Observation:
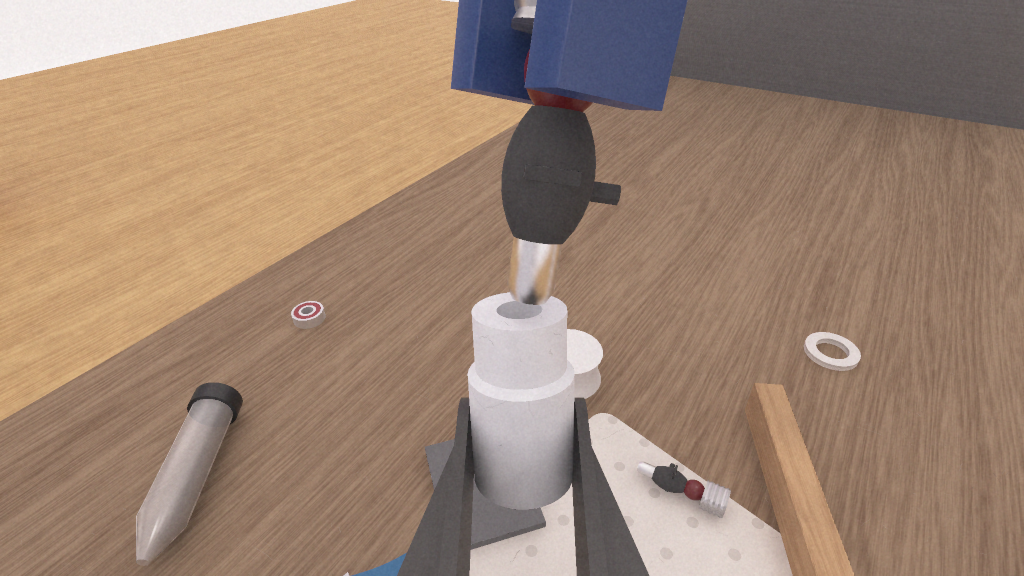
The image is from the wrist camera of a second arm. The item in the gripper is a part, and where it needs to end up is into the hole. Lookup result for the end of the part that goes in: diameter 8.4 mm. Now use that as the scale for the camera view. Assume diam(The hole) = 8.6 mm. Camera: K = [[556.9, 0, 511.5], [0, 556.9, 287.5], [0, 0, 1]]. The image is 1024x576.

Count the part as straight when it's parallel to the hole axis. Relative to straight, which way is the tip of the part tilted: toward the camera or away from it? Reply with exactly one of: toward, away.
toward
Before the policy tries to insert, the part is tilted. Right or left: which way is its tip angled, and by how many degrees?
Left, 9.8 degrees
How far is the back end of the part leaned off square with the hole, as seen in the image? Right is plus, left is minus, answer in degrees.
9.8°
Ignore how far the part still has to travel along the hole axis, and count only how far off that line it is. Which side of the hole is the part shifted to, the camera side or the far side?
The camera side, 5.4 mm.
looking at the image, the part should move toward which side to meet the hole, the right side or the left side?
the left side
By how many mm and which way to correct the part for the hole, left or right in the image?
1.7 mm left
